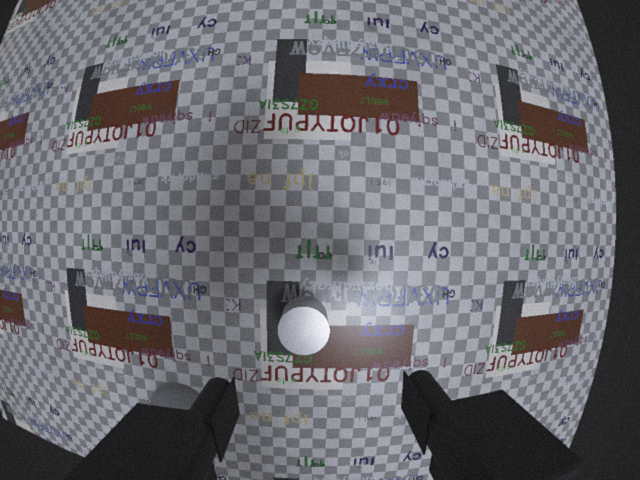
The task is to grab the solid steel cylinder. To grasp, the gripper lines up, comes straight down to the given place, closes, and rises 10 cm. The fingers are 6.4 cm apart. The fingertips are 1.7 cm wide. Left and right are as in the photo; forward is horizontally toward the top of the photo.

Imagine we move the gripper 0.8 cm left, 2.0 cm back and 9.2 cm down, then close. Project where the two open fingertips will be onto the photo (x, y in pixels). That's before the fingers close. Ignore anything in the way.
[258, 352] and [353, 349]

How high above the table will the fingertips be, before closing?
1.3 cm

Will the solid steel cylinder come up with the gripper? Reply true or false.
false
